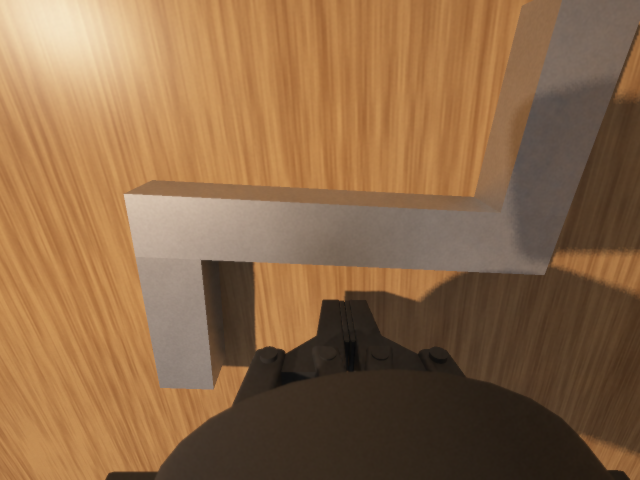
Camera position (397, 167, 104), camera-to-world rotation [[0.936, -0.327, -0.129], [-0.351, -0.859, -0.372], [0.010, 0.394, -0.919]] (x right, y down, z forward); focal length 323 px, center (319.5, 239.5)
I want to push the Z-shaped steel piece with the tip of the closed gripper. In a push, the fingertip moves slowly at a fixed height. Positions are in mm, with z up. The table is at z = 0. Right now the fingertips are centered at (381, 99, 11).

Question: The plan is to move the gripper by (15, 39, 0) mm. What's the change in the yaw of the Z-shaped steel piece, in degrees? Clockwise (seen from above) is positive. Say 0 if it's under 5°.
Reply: 0

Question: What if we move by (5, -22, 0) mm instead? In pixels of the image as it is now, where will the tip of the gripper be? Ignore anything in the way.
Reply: (374, 357)

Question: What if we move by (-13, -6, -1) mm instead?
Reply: (313, 336)

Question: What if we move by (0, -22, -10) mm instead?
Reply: (358, 341)

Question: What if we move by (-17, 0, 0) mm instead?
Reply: (299, 330)

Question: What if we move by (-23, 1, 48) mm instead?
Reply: (258, 477)
